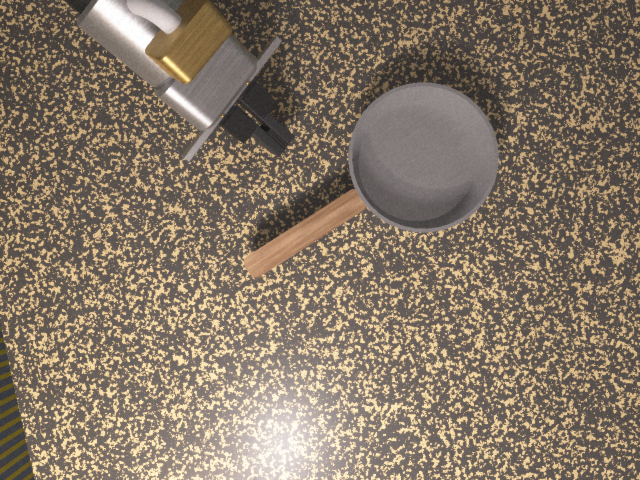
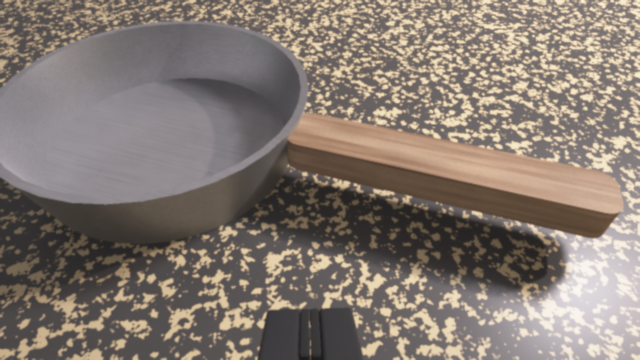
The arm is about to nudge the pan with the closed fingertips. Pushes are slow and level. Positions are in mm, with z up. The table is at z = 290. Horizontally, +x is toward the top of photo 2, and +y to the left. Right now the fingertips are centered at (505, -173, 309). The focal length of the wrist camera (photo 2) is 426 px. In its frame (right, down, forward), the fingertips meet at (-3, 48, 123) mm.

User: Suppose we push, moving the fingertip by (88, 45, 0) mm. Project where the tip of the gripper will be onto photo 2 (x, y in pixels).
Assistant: (208, 145)

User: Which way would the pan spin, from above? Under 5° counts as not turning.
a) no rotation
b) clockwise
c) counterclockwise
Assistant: a

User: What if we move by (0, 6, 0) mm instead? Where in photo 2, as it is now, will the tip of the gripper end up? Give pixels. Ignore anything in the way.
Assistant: (289, 346)

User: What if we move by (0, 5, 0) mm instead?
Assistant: (293, 346)
